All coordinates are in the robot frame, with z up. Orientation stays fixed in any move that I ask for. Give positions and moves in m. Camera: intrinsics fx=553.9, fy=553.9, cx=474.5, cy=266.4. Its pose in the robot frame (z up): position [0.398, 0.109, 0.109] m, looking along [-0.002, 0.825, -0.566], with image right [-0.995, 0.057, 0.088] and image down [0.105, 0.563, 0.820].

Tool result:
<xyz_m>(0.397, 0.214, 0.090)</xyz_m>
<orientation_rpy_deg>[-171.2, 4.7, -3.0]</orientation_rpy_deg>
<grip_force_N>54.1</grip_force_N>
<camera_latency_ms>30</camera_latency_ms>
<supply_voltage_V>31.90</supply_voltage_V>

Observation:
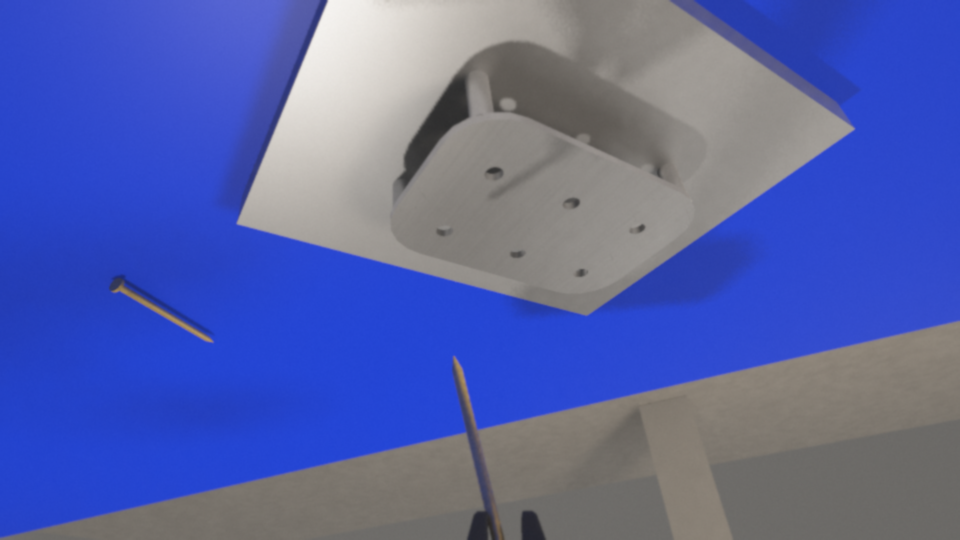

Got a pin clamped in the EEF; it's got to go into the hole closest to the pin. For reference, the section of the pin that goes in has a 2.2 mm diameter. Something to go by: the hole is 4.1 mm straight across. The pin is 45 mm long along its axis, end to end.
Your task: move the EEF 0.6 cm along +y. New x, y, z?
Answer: (0.397, 0.220, 0.090)

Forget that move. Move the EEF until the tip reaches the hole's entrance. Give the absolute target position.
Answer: (0.397, 0.213, 0.058)
